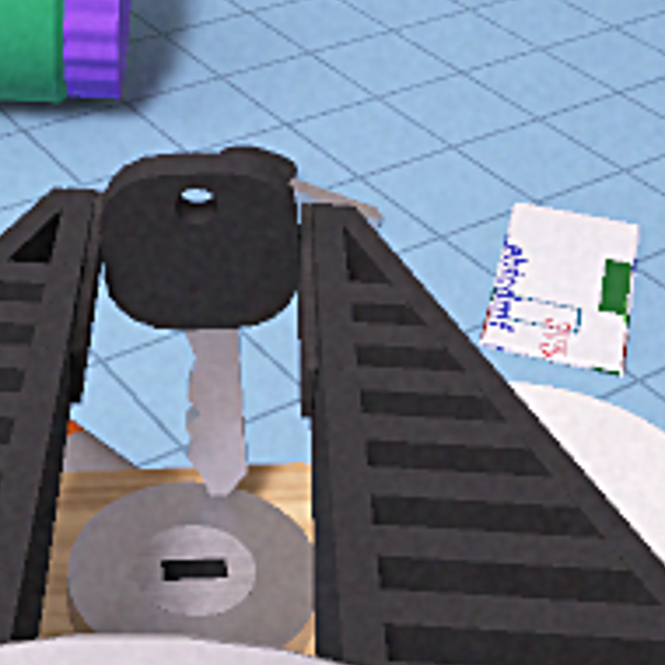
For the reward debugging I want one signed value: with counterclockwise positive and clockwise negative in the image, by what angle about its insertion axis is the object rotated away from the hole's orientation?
-8.0°

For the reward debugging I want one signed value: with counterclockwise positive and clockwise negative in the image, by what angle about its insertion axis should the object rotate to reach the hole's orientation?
8.0°

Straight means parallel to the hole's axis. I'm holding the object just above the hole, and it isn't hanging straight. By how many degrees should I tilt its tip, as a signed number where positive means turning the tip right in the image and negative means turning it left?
-5.6°

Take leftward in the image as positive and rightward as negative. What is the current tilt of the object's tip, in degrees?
-5.6°

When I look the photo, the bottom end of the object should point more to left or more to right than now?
left

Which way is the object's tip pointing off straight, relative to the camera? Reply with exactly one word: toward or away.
away

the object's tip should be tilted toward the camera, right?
yes

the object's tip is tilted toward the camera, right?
no

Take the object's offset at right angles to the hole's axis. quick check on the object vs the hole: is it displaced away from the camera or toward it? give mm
away from the camera, 12 mm

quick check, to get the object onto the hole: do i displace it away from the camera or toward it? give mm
toward the camera, 12 mm

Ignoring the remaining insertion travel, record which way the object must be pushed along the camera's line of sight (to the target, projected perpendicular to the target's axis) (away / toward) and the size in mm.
Toward, 12 mm

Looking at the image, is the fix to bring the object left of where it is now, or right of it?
The fix is to bring it left.
